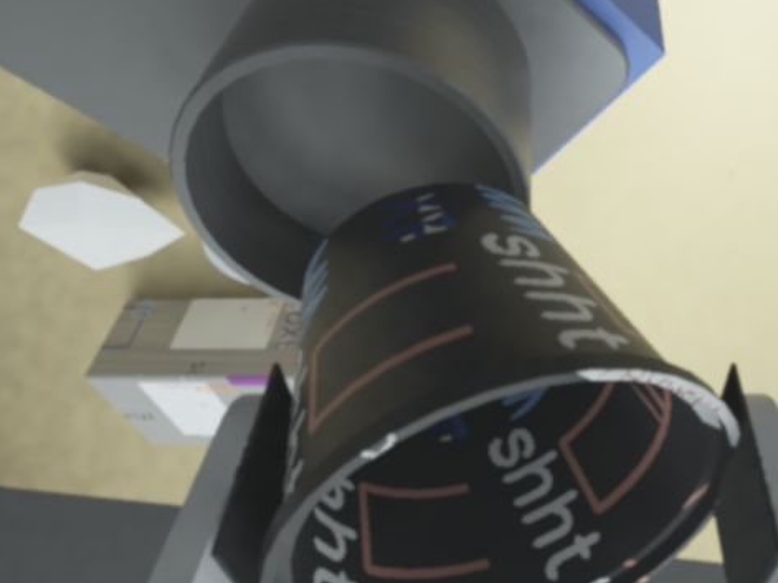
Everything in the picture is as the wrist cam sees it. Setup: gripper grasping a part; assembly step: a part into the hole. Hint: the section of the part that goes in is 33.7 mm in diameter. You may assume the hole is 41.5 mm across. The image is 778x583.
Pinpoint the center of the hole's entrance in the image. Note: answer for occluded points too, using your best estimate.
(355, 208)
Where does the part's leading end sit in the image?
(435, 292)
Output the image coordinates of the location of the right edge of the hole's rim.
(511, 242)
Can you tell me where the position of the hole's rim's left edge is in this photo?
(184, 171)
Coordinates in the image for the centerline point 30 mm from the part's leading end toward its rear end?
(499, 477)
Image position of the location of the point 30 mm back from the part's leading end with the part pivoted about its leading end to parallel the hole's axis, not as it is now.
(406, 501)
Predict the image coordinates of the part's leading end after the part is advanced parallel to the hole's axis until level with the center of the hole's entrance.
(439, 262)
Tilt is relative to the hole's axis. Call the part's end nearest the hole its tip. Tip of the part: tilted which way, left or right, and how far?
17° to the left
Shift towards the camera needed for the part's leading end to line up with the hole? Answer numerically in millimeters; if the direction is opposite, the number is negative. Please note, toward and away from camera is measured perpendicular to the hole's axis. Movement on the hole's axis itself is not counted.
6.5
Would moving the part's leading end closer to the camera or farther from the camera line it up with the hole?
closer
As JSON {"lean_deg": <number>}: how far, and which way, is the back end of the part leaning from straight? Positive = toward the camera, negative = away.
{"lean_deg": 9}
